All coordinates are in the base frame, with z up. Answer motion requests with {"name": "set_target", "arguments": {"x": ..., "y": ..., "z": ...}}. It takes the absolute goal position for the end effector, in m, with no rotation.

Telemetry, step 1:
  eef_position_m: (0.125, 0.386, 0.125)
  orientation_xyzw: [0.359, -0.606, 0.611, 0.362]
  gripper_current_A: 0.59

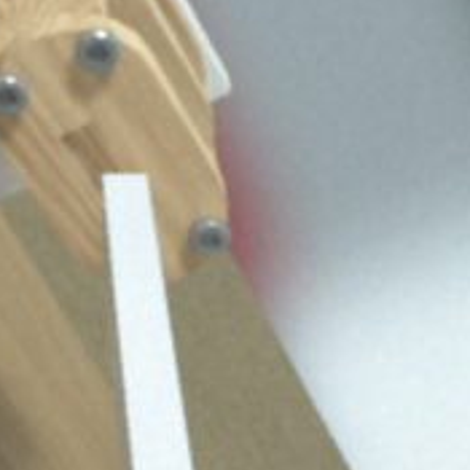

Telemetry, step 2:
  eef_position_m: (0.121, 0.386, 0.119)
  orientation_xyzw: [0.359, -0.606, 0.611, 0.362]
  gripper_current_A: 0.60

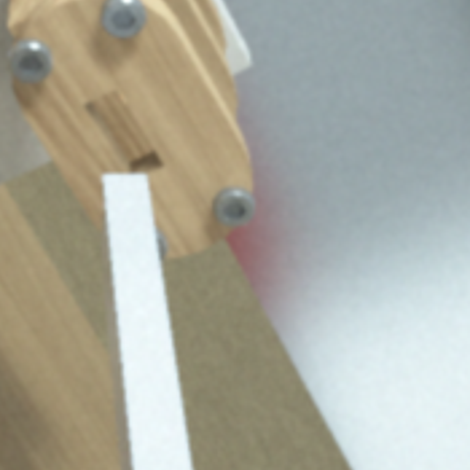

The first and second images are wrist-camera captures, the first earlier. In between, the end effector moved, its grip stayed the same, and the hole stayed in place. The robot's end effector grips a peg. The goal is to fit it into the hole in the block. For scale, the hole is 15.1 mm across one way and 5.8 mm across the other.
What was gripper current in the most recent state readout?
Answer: 0.60 A
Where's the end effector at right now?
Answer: (0.121, 0.386, 0.119)
